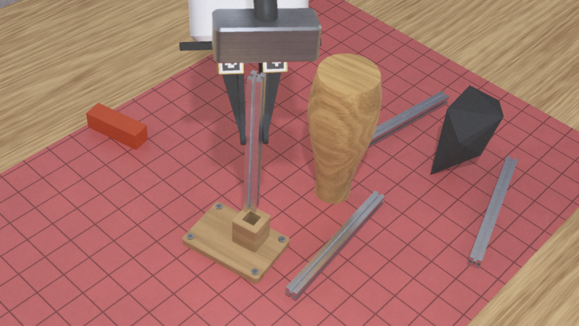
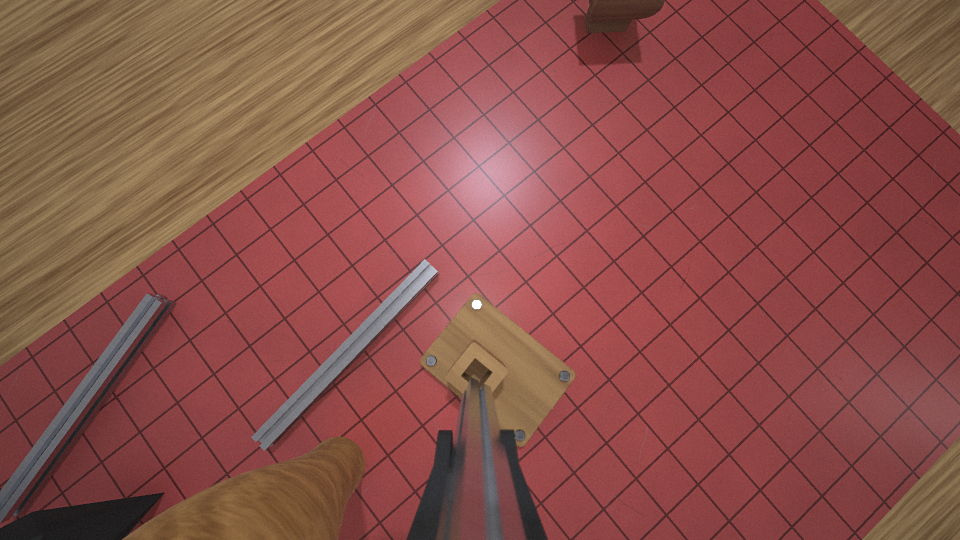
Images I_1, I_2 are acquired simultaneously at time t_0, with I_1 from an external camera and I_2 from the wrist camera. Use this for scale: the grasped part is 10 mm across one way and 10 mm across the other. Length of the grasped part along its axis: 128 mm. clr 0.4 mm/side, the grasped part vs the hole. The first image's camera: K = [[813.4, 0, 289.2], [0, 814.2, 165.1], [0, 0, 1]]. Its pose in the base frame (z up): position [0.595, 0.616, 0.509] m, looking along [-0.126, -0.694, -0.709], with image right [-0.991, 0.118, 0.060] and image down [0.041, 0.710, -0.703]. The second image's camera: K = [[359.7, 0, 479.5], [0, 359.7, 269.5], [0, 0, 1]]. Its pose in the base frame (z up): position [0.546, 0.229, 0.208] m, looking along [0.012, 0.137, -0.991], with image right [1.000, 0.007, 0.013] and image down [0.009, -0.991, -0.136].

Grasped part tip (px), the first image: (251, 205)
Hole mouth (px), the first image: (251, 218)
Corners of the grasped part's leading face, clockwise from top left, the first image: (247, 199), (259, 202), (255, 211), (243, 208)
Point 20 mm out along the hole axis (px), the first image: (252, 201)
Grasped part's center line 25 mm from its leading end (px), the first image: (252, 183)
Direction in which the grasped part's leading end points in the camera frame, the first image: [-0.06, 0.70, 0.71]
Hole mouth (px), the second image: (476, 374)
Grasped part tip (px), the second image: (476, 392)
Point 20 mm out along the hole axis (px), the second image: (476, 381)
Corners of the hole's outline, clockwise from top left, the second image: (475, 357), (492, 372), (478, 390), (460, 376)
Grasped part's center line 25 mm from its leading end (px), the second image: (476, 405)
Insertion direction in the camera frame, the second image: [-0.01, 0.14, 0.99]
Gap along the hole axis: 7.3 mm
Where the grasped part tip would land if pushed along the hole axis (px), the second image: (476, 388)
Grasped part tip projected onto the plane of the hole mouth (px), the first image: (251, 211)
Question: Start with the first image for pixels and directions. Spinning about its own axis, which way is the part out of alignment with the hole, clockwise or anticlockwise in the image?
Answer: It's out anticlockwise.
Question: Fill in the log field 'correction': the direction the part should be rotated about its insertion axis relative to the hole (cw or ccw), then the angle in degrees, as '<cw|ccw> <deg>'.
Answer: cw 13
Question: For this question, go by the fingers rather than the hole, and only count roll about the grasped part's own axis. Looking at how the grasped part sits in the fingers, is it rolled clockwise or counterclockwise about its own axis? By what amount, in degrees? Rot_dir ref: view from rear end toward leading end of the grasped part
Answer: Clockwise, 26 degrees
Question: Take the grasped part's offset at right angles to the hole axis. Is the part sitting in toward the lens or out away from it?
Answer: out
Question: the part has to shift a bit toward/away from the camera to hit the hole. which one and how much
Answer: toward, 6.8 mm
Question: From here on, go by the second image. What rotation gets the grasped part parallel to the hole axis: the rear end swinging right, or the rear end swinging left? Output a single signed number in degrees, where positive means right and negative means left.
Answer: 0
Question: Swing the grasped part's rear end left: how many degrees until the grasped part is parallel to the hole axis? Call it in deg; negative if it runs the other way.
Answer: 0
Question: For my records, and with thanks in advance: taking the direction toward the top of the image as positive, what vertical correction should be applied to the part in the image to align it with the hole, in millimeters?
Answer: +6.8 mm
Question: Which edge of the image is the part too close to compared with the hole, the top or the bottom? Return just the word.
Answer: bottom
